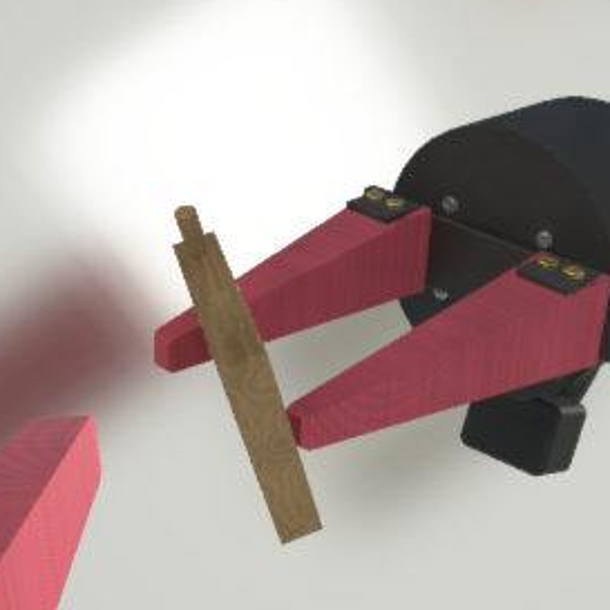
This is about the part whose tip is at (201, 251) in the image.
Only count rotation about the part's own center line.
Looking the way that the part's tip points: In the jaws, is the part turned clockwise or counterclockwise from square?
counterclockwise
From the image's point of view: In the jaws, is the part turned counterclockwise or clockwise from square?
clockwise
